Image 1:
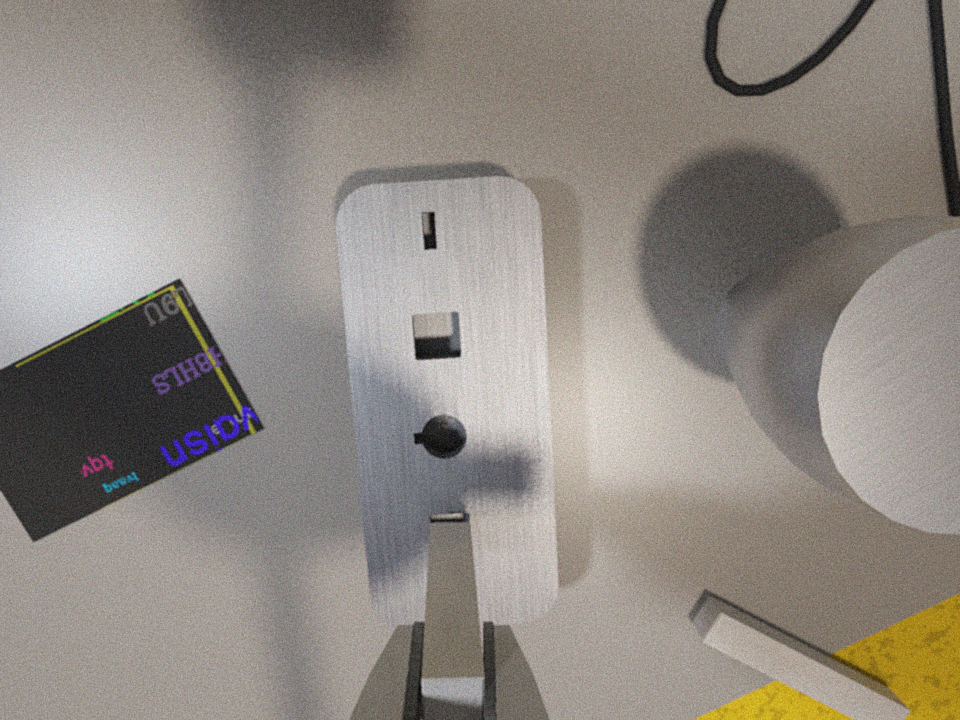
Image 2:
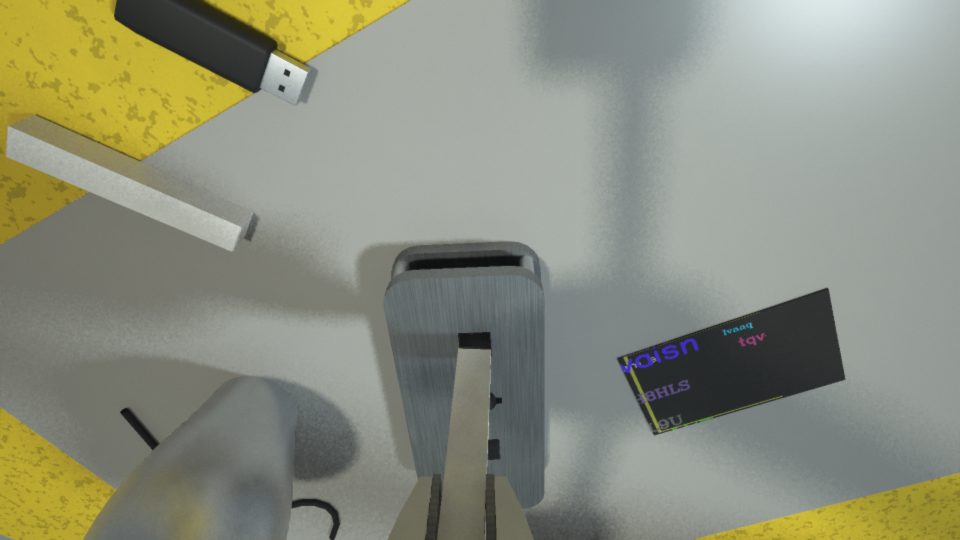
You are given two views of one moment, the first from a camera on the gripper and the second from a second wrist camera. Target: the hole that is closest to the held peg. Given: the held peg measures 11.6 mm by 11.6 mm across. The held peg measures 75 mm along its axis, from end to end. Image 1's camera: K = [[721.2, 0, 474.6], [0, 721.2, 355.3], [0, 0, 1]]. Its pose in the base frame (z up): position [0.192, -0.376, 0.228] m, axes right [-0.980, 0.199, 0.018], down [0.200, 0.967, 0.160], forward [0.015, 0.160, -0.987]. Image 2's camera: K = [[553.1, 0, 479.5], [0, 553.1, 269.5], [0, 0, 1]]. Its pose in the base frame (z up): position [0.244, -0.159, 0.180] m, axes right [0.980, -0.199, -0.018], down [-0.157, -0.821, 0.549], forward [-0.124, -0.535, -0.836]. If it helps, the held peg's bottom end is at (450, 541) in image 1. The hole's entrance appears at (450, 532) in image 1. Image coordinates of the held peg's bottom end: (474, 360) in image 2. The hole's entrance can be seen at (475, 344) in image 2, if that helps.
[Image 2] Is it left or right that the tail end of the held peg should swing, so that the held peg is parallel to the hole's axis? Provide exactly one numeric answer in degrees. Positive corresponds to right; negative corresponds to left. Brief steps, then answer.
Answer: Tip at (474, 360)
50 mm back along its center line: (466, 480)
If it were straight, that would be at (470, 480)
The difference has a component of 4.1 px left
At about 3.49 px/mm, that's 4.1 / 3.49 = 1.2 mm
Its tail end leans asin(1.2 / 50) = 1° that way, so its tip points right
Answer: 1

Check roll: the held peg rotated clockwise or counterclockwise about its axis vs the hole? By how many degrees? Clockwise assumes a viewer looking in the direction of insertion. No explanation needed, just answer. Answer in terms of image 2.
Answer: 4° clockwise

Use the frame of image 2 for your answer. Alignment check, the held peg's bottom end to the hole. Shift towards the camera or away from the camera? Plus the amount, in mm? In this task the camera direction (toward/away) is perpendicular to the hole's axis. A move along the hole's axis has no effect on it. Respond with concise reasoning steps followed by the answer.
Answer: Image 2: tip at (474, 360), hole at (475, 344)
Image 1: tip at (450, 541), hole at (450, 532)
Let g be the gap along the axis, d the offset away from image 2's camera, and s the offset to the right in image 2
s ≈ 0.1 mm
In image 2 it looks 5.5 mm out along the axis: 0.66 g + 0.75 d = 5.5
In image 1 it looks 2.3 mm out along the axis: 0.39 g - 0.92 d + 0.01 s = 2.3
Solving: g = 7.5 mm, d = 0.7 mm
Answer: 0.7 mm towards
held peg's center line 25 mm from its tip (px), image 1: (451, 581)
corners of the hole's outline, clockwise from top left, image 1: (429, 515), (469, 512), (472, 550), (432, 553)
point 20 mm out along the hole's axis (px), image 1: (449, 562)
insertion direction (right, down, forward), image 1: [-0.02, -0.16, 0.99]
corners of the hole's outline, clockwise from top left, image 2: (457, 333), (490, 331), (491, 356), (460, 357)
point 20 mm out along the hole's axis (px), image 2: (473, 383)
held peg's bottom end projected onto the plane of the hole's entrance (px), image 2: (475, 346)
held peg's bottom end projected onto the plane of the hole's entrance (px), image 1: (450, 530)
